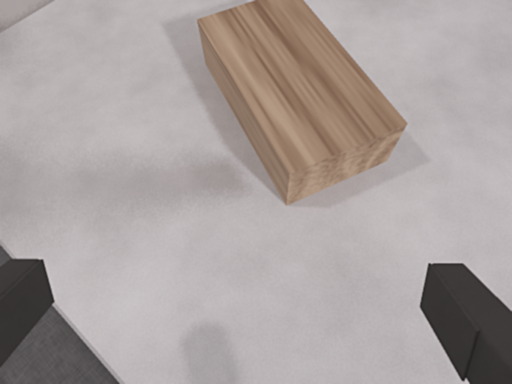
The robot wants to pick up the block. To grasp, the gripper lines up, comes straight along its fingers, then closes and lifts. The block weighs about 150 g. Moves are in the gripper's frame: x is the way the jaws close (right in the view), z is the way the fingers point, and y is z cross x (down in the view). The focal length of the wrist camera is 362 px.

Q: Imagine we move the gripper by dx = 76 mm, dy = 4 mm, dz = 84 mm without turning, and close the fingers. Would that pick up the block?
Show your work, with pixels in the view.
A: Open fingertips: [289, 188] and [510, 189]
Their height above the table: 12 mm
Way in: a finger hits the block at [288, 182].
Answer: No

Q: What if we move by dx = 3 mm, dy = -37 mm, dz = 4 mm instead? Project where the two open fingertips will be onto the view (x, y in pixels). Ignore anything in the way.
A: [38, 159] and [453, 160]
